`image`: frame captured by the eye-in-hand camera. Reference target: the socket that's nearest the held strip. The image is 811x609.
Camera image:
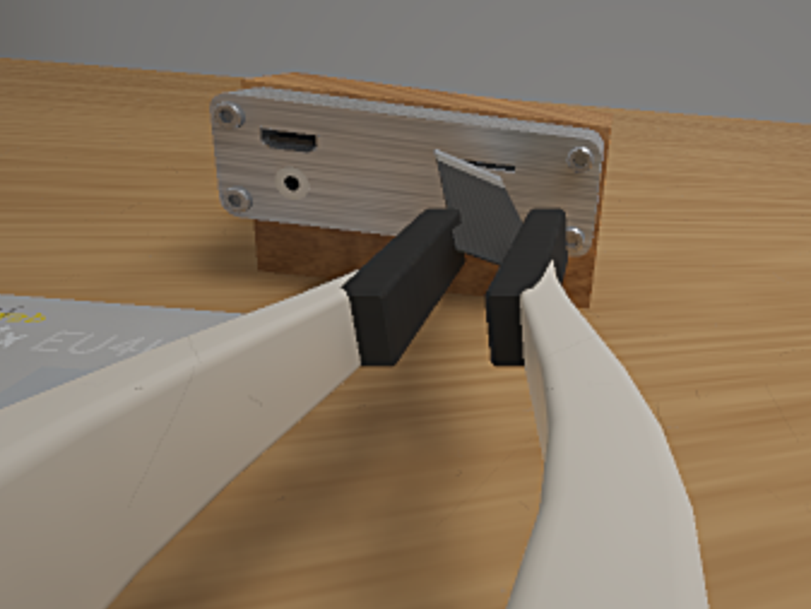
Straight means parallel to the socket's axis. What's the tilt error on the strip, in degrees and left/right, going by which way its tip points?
19.9° left

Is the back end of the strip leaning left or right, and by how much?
Right, 19.9°

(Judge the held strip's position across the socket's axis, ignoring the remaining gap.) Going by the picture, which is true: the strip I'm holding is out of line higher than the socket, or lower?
higher

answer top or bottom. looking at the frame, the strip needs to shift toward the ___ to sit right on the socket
bottom

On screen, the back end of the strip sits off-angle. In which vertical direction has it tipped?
Down

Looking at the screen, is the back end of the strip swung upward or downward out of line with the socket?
downward

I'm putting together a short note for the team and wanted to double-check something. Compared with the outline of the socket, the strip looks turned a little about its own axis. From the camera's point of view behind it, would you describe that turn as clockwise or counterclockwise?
Clockwise

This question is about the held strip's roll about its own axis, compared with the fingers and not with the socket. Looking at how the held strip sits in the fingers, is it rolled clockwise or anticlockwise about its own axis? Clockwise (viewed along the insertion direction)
Clockwise

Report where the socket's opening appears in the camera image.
x=480, y=165

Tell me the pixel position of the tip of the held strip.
x=467, y=164

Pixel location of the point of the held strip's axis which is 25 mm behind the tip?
x=480, y=196

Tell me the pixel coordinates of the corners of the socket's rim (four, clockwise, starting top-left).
x=447, y=158, x=514, y=166, x=514, y=171, x=447, y=163

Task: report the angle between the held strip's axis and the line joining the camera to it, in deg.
16.9°

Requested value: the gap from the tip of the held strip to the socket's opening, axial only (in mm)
8.7 mm

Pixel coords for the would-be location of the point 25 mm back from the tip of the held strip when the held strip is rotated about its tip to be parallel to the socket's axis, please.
x=436, y=190

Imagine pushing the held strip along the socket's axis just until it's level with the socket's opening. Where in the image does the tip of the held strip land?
x=476, y=156
